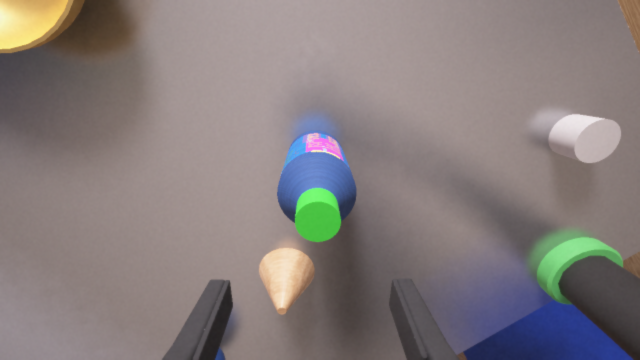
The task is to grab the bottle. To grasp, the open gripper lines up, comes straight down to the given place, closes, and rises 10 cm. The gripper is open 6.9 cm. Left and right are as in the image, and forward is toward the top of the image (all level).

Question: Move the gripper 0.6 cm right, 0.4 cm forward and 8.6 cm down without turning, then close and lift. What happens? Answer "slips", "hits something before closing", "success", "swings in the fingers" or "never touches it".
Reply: success
